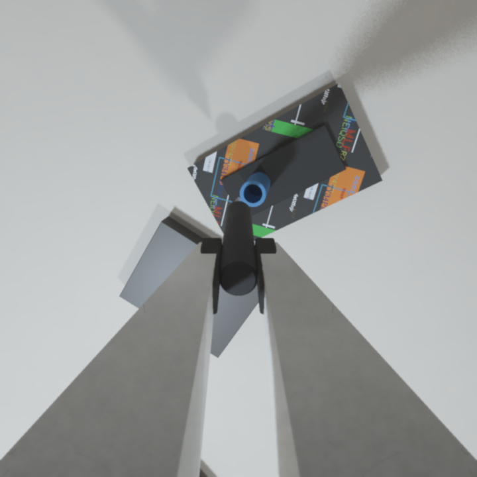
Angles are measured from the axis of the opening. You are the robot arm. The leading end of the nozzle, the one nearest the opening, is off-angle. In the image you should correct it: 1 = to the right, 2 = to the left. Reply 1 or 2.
1

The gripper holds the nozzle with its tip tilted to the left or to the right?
The tip is tilted to the left.

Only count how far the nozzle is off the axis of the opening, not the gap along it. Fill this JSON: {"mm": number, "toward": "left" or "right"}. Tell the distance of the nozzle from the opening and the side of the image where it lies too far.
{"mm": 8, "toward": "left"}

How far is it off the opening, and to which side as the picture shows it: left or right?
8 mm to the left

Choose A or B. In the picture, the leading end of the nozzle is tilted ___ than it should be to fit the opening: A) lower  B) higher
B

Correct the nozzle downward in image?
No

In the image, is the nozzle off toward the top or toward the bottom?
Bottom
